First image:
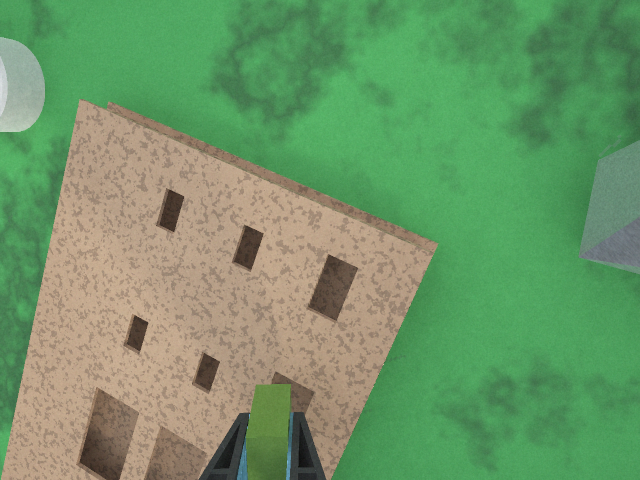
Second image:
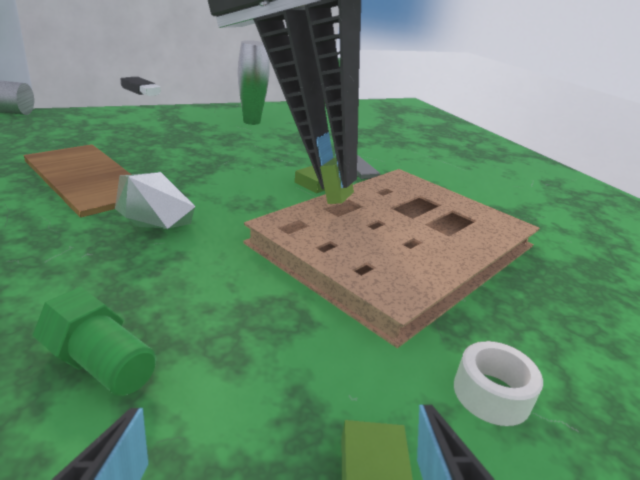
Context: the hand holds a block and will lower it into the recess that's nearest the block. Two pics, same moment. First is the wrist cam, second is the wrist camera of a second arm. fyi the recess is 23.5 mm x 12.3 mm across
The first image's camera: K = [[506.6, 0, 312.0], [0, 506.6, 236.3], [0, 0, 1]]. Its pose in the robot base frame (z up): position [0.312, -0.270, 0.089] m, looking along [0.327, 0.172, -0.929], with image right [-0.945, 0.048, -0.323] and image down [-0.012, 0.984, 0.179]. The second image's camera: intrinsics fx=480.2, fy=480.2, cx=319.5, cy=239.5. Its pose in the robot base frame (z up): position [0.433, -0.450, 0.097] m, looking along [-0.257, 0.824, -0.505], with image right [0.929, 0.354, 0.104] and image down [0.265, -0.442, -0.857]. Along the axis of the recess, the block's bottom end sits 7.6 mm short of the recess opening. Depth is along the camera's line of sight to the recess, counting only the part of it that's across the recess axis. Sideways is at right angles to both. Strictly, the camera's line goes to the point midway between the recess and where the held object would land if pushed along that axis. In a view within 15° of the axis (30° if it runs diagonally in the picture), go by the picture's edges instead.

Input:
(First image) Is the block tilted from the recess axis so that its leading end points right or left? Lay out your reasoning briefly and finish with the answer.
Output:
Leading end at [274, 418]
20 mm back along its center line: [268, 469]
If it were straight, that would be at [240, 463]
The difference has a component of 26.5 px right
At about 4.47 px/mm, that's 26.5 / 4.47 = 5.9 mm
Its tail end leans asin(5.9 / 20) = 17° that way, so its leading end points left
Answer: left
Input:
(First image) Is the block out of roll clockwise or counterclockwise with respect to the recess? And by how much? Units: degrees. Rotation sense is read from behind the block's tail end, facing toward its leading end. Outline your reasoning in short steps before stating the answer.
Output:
Across its leading end, its midline runs from [257, 419] to [291, 418]
Matched to the recess, that would run from [258, 413] to [290, 424]
So it's rolled about 21° counterclockwise
Answer: 21° counterclockwise
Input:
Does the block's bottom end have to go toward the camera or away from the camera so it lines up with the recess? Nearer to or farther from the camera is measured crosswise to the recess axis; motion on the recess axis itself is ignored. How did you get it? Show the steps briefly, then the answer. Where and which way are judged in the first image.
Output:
The first image: leading end at [274, 418], recess at [281, 415]
The second image: leading end at [341, 198], recess at [343, 207]
Let g be the gap along the axis, d the offset away from the first image's camera, and s the offset to the right in the first image
s ≈ -0.9 mm
In the first image it looks 1.7 mm out along the axis: 0.6 g + 0.8 d = 1.7
In the second image it looks 5.5 mm out along the axis: 0.9 g + 0.27 d + 0.34 s = 5.5
Solving: g = 7.5 mm, d = -3.5 mm
Answer: away
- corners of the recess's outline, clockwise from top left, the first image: [275, 371], [314, 392], [286, 458], [250, 437]
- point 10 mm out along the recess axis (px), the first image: [266, 434]
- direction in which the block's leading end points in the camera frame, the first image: [-0.01, -0.23, 0.97]
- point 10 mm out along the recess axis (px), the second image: [345, 193]
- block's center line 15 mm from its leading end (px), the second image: [336, 173]
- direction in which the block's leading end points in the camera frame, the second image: [0.19, 0.92, 0.35]
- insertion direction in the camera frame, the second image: [-0.10, 0.86, 0.50]
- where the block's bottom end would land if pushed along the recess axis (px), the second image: [339, 209]
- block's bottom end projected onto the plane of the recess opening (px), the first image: [285, 404]
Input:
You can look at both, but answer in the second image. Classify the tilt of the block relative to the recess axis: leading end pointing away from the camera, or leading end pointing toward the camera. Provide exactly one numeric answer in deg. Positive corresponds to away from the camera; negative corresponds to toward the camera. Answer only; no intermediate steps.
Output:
-8
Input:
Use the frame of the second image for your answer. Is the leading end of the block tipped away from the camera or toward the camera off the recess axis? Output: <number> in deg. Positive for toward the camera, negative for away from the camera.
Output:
8
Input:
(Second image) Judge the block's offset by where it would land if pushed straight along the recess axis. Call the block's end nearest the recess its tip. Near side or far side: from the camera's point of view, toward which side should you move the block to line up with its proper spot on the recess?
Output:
Far side
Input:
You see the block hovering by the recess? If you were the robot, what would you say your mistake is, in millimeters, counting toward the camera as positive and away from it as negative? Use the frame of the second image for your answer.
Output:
+2.9 mm
